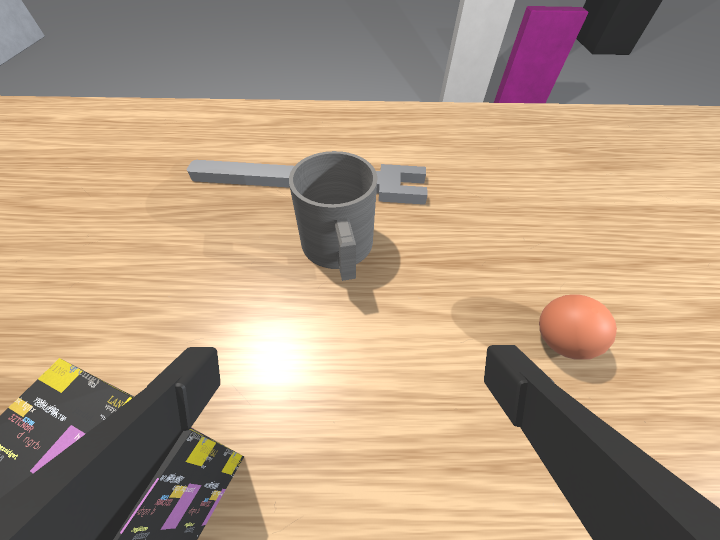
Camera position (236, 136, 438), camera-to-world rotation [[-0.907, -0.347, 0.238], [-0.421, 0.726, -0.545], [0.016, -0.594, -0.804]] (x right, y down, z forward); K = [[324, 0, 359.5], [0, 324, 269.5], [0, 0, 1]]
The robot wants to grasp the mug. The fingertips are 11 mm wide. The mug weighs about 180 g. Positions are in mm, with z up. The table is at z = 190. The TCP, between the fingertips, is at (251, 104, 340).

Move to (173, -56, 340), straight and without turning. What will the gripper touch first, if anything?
Nothing
